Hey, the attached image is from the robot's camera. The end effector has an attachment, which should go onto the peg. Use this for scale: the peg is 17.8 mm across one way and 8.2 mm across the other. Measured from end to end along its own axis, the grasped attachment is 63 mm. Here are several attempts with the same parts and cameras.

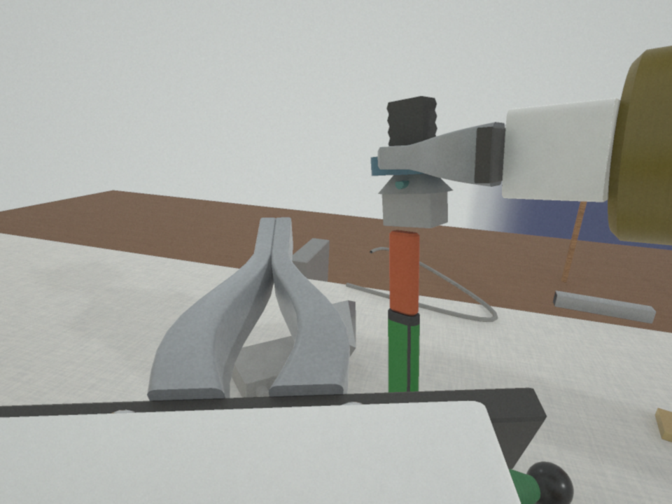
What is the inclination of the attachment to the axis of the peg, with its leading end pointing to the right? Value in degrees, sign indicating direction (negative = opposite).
2
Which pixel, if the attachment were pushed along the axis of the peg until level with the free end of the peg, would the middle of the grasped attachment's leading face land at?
(415,230)
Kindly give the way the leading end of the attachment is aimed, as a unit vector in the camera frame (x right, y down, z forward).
[0.07, 0.97, 0.21]

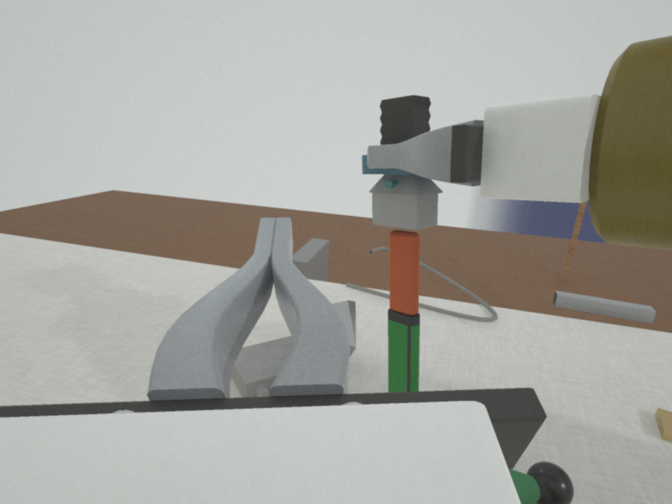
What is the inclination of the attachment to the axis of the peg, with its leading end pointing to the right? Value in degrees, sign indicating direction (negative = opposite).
0
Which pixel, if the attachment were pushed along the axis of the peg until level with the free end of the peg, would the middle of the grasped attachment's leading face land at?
(404,231)
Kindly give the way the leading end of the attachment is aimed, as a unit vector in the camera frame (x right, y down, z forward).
[0.03, 0.97, 0.23]

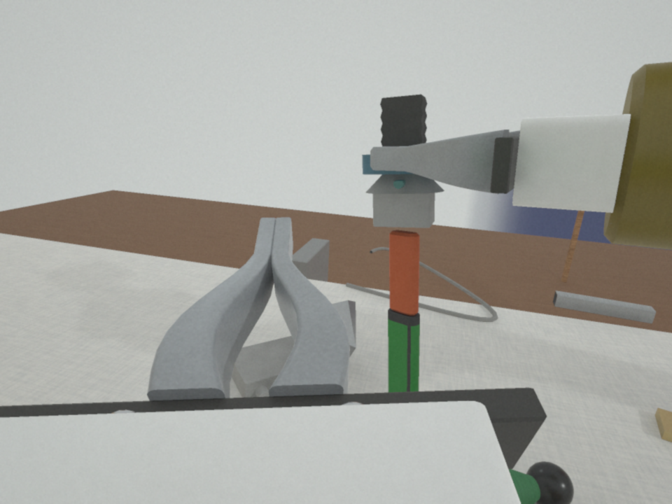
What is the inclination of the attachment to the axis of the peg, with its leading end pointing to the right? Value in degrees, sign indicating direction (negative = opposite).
0
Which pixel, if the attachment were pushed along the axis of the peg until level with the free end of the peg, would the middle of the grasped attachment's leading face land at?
(404,231)
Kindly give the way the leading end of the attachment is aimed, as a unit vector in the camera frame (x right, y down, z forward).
[0.04, 0.97, 0.24]

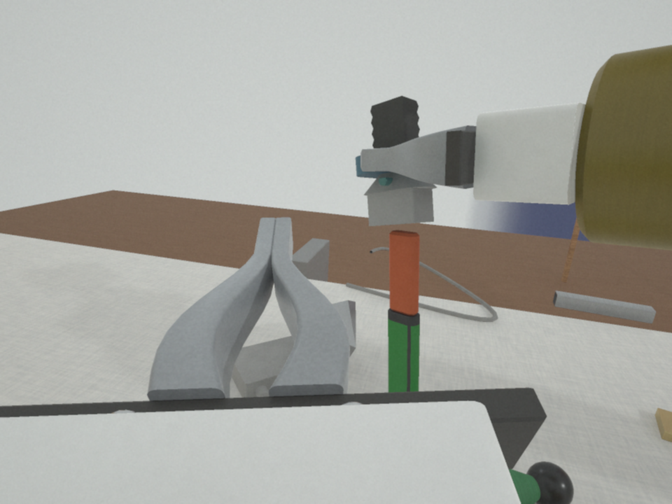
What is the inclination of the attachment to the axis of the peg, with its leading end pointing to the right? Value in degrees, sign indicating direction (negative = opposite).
4
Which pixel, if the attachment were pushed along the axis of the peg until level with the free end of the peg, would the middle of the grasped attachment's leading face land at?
(401,232)
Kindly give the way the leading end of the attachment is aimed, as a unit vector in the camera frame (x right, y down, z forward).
[0.07, 1.00, 0.06]

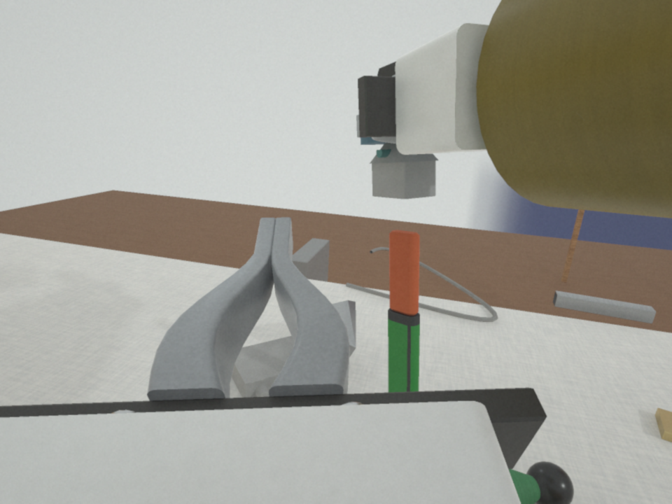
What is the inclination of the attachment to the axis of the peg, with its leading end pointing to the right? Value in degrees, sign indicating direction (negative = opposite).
1
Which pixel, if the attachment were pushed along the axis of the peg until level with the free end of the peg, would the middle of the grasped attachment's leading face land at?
(402,232)
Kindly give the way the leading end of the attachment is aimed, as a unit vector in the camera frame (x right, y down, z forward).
[0.05, 0.97, 0.22]

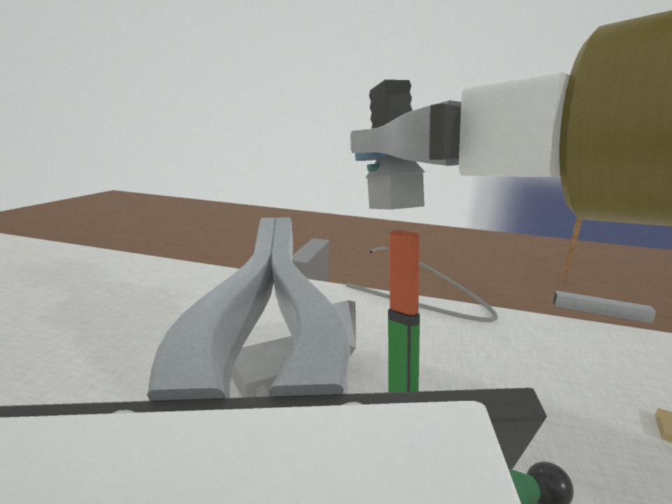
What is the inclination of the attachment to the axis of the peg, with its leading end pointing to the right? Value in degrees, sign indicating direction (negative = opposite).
3
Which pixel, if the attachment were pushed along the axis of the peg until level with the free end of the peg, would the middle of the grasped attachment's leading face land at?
(395,230)
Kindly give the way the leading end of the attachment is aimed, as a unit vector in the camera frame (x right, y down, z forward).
[0.08, 0.99, 0.15]

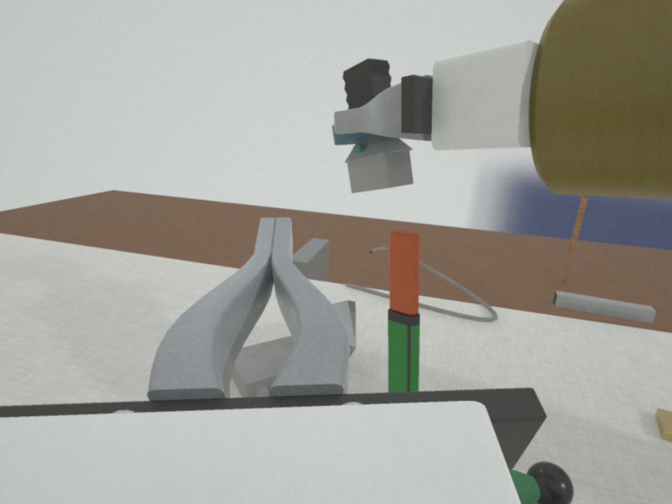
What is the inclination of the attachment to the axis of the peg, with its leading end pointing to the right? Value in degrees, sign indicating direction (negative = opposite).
8
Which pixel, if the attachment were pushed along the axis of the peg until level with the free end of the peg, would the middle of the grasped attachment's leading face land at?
(382,230)
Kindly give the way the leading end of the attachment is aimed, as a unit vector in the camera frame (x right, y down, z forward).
[0.15, 0.98, 0.15]

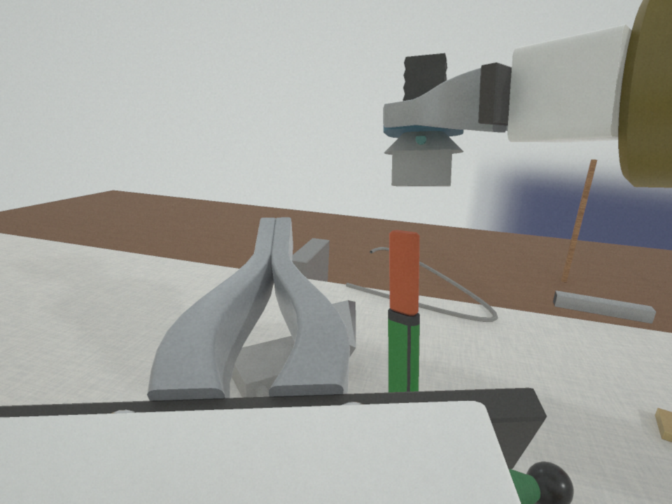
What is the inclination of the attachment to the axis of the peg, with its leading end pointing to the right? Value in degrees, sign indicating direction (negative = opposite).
-1
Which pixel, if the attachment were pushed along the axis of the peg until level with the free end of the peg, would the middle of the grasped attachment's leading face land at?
(420,230)
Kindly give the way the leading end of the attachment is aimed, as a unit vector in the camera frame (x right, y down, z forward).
[-0.01, 0.99, 0.15]
